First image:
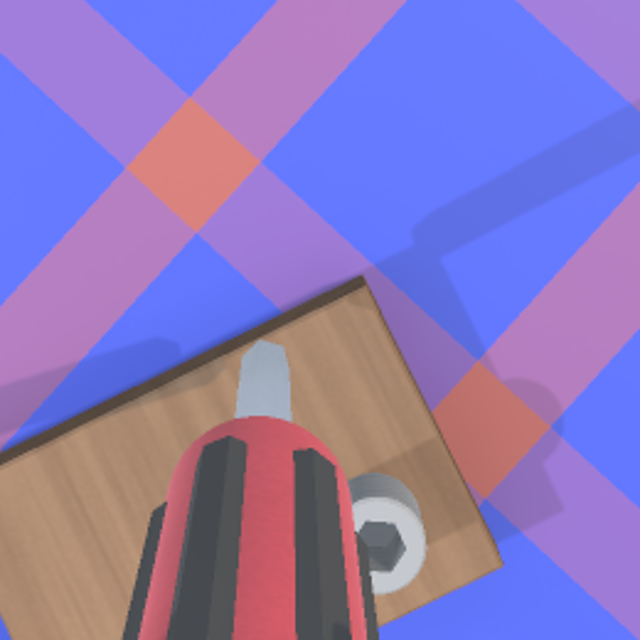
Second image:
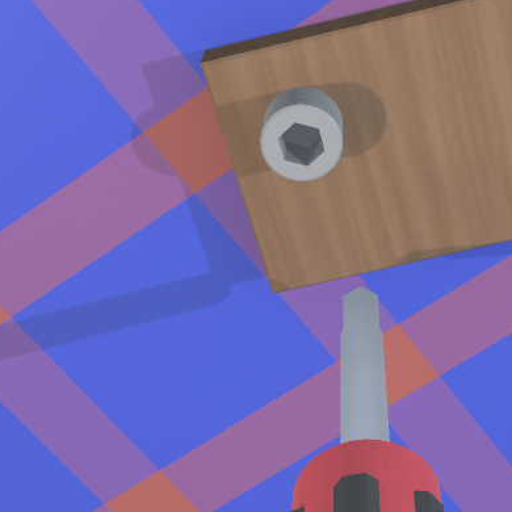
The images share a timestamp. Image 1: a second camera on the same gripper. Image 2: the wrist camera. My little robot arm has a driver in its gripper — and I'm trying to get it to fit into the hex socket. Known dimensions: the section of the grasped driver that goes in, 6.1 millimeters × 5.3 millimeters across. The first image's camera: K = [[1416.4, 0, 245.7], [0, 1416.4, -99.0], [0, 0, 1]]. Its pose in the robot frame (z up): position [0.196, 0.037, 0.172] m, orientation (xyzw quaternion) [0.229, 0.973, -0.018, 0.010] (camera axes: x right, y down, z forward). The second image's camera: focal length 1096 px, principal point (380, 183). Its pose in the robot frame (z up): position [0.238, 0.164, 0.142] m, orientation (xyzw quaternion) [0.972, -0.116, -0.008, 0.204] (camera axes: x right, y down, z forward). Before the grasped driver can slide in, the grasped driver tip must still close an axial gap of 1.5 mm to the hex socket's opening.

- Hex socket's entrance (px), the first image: (378, 546)
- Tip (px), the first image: (265, 362)
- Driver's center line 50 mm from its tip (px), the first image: (257, 531)
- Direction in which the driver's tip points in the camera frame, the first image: [0.03, 0.03, 1.00]
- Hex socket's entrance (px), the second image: (301, 144)
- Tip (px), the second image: (360, 302)
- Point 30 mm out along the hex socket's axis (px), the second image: (292, 236)
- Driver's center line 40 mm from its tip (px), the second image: (365, 470)
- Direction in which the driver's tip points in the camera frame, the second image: [-0.03, -0.40, 0.92]
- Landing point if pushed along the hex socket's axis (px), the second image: (360, 297)
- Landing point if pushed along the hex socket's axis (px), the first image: (266, 359)

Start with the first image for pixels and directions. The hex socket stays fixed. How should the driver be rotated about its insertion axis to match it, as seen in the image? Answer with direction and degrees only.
counterclockwise 12 degrees

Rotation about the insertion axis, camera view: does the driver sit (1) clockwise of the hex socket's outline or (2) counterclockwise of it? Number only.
1

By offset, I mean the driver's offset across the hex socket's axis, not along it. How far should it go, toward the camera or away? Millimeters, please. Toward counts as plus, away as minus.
-24 mm

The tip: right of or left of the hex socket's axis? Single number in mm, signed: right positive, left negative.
-12

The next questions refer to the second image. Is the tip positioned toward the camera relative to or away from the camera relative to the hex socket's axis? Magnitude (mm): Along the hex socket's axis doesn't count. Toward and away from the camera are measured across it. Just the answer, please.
Away, 25 mm

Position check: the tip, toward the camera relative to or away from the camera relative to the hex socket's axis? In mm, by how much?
Away, 25 mm

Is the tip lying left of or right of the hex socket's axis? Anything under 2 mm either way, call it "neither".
Right
